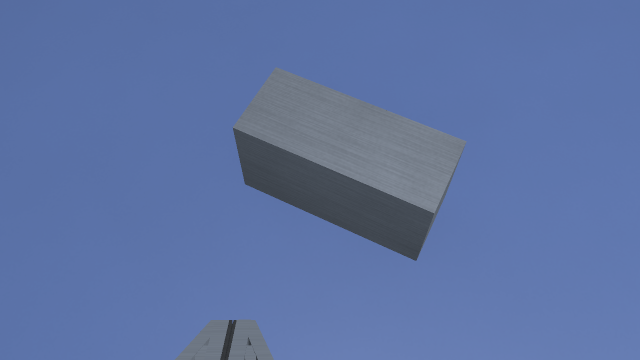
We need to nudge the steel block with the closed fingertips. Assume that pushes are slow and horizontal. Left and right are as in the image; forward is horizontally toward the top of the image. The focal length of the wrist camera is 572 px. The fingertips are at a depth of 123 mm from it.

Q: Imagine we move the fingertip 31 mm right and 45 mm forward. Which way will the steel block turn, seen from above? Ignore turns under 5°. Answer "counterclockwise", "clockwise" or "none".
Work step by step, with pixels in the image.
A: The push goes from [234, 345] to [370, 167].
In the image, it goes mostly up.
The center of mass is at [346, 164]. Projected to the push's height, it's at [347, 151].
The push's line passes right of the center of mass.
Pushing up, right of the center of mass, turns it counterclockwise.
Answer: counterclockwise
